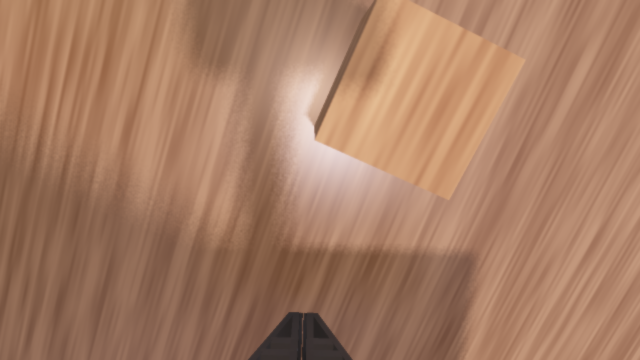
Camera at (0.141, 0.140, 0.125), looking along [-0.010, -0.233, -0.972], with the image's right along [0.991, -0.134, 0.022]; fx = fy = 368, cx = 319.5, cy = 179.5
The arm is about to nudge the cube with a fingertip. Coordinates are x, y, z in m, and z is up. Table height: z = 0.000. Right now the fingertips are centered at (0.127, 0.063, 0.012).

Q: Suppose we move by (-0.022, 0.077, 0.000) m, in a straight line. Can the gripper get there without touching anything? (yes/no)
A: yes

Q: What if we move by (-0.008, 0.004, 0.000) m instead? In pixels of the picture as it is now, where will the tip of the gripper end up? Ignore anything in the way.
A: (277, 316)
